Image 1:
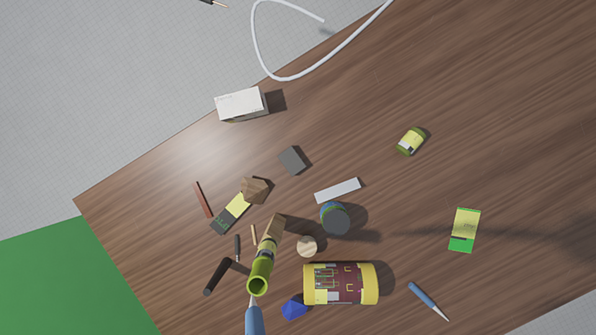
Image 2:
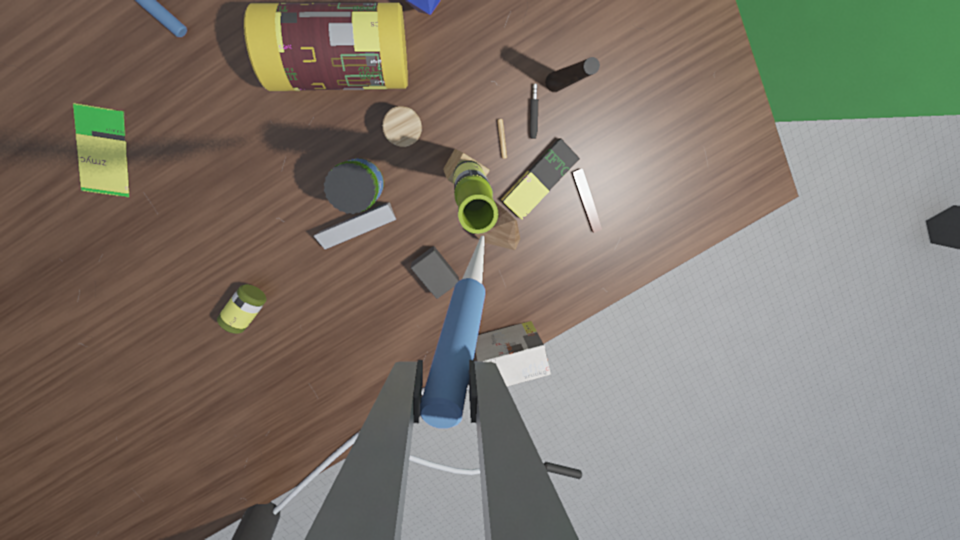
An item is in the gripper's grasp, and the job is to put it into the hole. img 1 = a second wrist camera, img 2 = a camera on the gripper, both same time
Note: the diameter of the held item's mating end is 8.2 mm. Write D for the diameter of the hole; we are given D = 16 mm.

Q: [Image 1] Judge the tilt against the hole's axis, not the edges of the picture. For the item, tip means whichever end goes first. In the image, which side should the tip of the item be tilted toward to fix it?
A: Right
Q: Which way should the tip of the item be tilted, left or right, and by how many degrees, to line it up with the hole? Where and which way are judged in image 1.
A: Right, 7 degrees
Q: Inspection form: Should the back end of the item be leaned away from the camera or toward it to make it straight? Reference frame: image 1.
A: The back end should be leaned 13° away from the camera.
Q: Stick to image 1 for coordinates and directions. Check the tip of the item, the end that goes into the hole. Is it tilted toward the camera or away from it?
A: Away from it
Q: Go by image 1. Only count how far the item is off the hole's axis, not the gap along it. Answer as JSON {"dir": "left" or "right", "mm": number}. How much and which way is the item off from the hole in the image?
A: {"dir": "left", "mm": 2}
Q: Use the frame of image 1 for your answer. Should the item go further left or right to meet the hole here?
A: right
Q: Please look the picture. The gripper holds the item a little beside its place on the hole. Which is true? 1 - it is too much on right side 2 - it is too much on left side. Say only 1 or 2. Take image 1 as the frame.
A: 2
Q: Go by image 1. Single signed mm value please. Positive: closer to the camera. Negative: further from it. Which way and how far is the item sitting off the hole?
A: 4
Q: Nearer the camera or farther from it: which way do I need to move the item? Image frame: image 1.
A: Farther from it.
